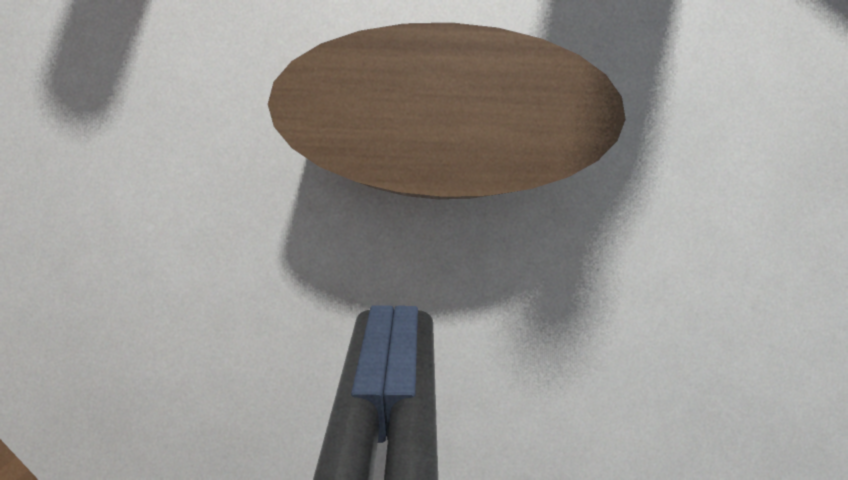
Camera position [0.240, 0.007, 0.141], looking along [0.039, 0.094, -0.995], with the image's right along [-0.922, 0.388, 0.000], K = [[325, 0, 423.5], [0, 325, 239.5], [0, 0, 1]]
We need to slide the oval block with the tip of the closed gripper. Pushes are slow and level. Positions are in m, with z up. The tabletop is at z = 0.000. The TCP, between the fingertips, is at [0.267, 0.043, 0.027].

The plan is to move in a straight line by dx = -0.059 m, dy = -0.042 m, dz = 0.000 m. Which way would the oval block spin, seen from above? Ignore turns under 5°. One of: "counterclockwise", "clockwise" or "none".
counterclockwise

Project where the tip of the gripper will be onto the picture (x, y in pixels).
[505, 153]

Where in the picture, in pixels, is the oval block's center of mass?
[443, 127]
